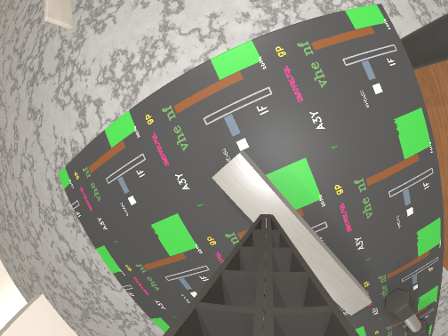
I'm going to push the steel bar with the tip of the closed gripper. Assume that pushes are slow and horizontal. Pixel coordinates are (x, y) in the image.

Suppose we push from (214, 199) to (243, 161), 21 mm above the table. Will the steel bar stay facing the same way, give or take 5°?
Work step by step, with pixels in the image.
In the image, it goes mostly up.
The center of mass is at (308, 251). Projected to the push's height, it's at (309, 255).
The push's line passes left of the center of mass.
Pushing up, left of the center of mass, turns it clockwise.
Answer: No
